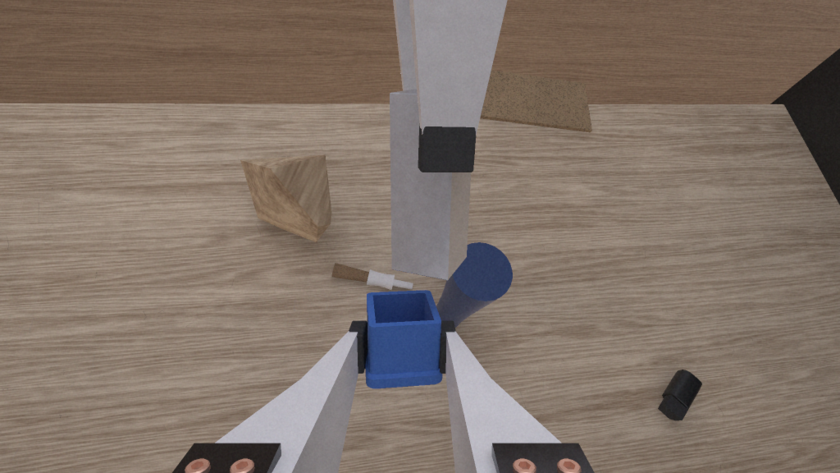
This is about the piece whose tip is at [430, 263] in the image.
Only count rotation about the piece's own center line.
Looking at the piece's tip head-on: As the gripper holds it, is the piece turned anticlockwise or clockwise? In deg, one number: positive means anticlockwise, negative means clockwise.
31.0

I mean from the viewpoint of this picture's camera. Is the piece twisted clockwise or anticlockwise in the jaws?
Clockwise

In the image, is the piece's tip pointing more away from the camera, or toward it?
Away
